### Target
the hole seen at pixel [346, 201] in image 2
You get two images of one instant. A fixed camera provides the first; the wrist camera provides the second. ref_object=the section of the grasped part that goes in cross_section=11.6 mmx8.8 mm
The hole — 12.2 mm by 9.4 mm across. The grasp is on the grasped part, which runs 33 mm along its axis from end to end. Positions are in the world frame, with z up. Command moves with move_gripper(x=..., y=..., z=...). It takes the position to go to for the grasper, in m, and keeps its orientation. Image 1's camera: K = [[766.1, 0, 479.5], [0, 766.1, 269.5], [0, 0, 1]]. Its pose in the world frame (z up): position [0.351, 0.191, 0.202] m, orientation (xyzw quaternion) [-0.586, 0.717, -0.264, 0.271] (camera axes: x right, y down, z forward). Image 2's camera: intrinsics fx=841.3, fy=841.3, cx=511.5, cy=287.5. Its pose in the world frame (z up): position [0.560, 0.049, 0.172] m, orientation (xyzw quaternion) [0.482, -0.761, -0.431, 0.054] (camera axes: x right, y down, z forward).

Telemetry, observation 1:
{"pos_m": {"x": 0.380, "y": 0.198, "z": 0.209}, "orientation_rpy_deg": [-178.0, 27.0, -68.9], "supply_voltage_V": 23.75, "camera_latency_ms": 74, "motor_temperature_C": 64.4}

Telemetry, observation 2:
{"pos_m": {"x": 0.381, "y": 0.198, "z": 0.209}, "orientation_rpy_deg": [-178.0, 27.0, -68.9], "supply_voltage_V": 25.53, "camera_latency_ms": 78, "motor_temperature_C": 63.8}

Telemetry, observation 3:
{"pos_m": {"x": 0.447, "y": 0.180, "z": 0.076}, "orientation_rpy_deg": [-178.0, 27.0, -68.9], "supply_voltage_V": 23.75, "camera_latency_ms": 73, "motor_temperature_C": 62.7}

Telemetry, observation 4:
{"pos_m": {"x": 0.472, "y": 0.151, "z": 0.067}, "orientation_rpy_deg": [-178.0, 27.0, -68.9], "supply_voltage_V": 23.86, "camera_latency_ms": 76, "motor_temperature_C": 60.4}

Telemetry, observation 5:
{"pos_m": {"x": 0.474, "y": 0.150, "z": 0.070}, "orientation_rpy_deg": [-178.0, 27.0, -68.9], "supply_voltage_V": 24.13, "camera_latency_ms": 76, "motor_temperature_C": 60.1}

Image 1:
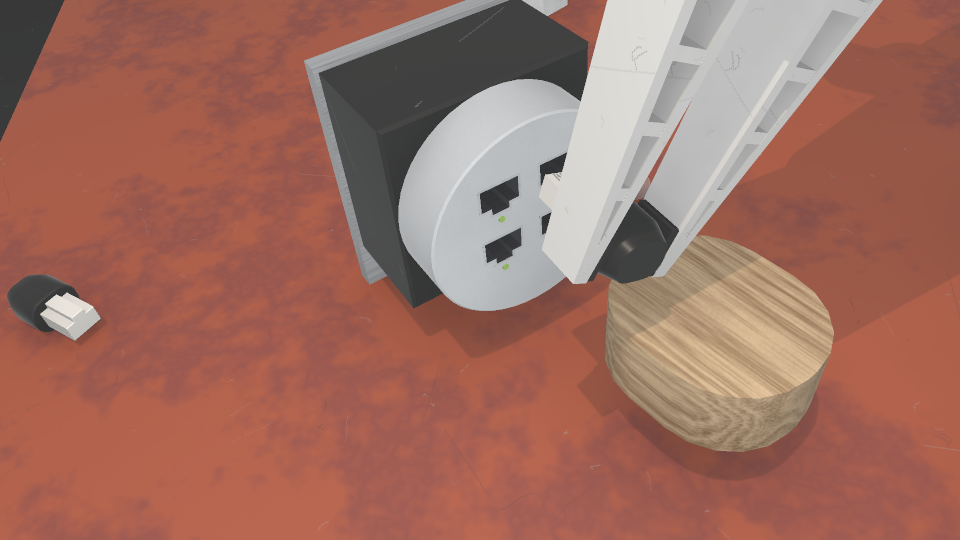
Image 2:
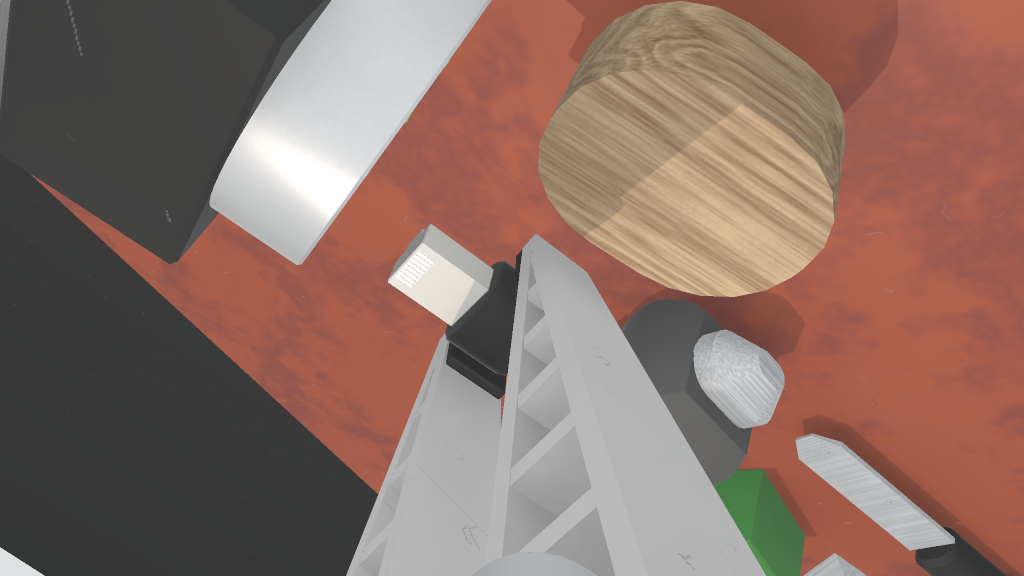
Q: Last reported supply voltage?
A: 24.13 V

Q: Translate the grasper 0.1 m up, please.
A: move_gripper(x=0.474, y=0.150, z=0.170)
